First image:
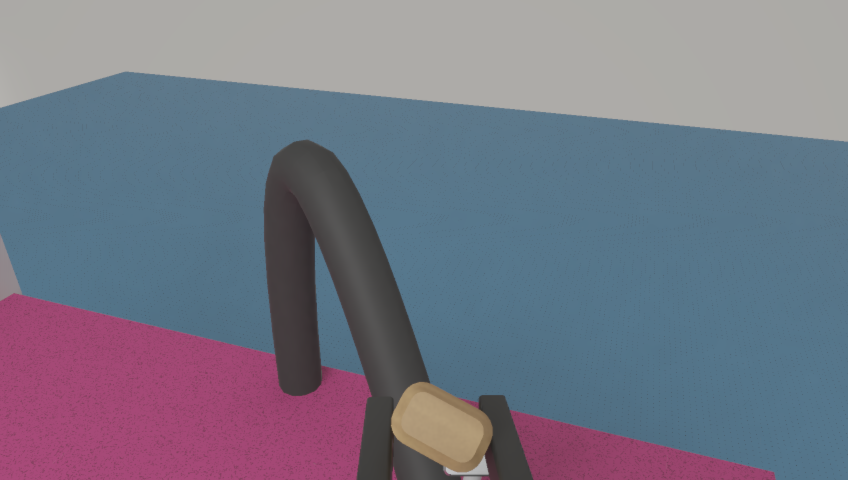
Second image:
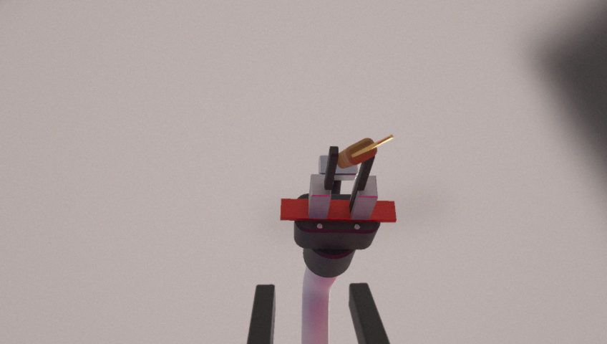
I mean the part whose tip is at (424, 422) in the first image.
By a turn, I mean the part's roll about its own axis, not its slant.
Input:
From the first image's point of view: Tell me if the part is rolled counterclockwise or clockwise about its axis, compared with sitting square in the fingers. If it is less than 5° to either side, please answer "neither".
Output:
clockwise
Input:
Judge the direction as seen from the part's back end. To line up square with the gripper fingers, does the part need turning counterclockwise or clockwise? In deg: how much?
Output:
counterclockwise, 28.6°
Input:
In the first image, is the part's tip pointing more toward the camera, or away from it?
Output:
away
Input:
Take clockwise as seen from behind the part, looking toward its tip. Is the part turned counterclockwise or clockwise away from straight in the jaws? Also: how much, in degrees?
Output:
clockwise, 28.6°
